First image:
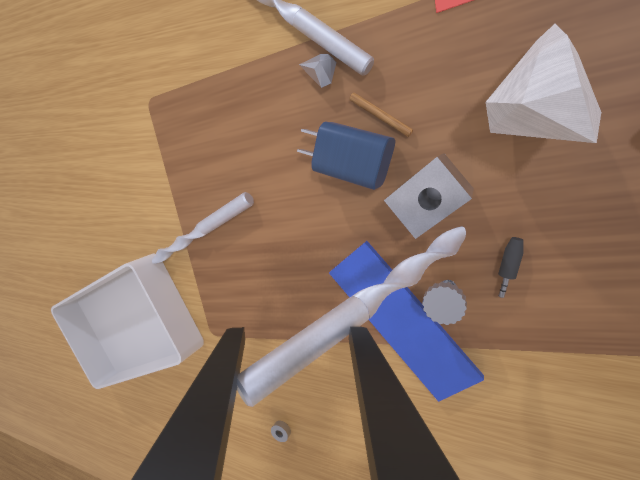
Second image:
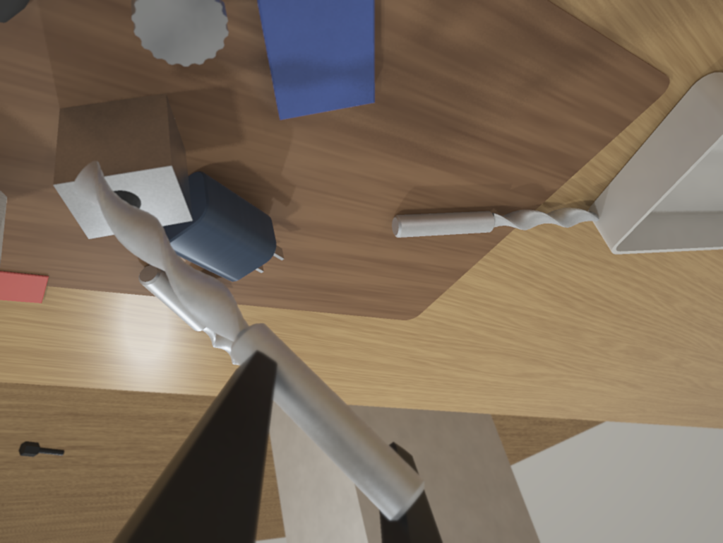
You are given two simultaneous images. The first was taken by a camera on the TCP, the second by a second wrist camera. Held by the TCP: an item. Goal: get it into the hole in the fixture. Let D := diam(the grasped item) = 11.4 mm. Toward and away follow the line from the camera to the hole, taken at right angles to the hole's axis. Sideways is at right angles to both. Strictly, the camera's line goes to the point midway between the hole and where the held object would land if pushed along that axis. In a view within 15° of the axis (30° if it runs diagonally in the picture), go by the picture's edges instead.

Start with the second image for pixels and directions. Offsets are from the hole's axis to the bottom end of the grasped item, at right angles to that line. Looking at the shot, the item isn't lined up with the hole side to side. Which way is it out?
Left
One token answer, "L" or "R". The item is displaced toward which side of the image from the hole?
L
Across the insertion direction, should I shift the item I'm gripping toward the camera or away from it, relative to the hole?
I should shift it away from the camera.
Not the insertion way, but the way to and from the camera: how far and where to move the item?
21 mm farther from the camera
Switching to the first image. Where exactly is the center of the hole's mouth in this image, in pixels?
(429, 199)
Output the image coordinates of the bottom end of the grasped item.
(460, 235)
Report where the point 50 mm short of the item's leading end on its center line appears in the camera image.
(390, 285)
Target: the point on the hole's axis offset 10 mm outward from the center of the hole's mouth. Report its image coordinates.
(427, 202)
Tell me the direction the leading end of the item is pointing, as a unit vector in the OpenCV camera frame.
[0.77, -0.43, 0.47]
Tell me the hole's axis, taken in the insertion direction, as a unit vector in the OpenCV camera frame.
[0.40, -0.27, 0.88]
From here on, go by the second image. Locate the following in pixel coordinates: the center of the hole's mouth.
(121, 203)
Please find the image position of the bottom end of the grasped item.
(85, 176)
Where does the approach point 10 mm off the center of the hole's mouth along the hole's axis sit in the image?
(121, 226)
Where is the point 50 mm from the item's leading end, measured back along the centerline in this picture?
(199, 291)
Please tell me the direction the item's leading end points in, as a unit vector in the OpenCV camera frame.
[-0.72, -0.64, 0.26]
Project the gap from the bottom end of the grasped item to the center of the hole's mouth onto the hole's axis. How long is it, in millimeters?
10 mm
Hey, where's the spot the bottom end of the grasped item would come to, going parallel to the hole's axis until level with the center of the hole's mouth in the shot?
(86, 152)
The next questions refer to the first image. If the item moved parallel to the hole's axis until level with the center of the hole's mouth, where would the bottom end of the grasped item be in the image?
(461, 230)
